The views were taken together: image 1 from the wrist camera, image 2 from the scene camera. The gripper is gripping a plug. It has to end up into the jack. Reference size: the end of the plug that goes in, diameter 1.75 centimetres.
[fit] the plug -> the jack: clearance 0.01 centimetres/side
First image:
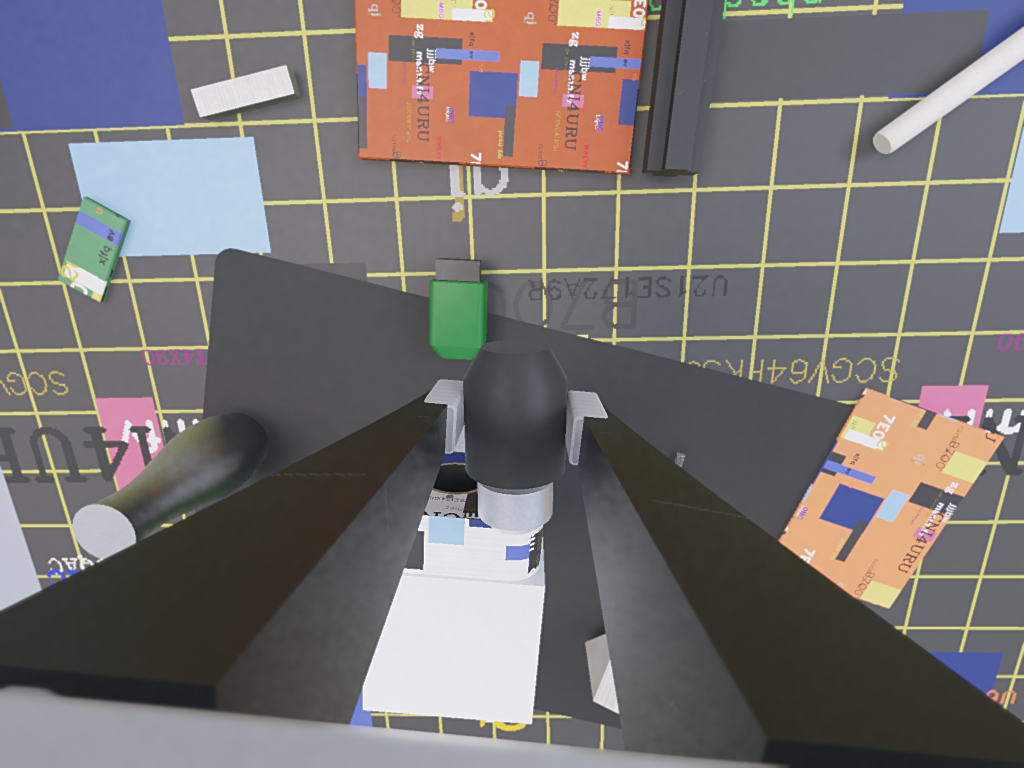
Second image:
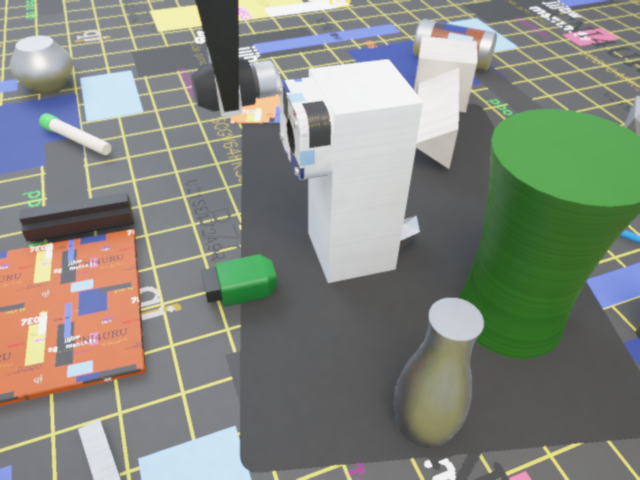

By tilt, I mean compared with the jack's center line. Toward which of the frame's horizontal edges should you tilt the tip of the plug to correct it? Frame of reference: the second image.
Toward the bottom edge
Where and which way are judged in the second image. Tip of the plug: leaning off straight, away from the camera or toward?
Away
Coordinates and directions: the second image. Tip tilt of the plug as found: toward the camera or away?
As found, the tip is tilted 3° away from the camera.
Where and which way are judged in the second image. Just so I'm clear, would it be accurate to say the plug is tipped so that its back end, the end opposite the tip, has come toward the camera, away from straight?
Yes
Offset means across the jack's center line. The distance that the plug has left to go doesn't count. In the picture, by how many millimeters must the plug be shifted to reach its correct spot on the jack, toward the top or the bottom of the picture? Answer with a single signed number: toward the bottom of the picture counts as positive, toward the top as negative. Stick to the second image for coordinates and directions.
+30 mm
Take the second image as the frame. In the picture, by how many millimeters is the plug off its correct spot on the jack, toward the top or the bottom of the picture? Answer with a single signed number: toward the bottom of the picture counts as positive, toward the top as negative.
-30 mm
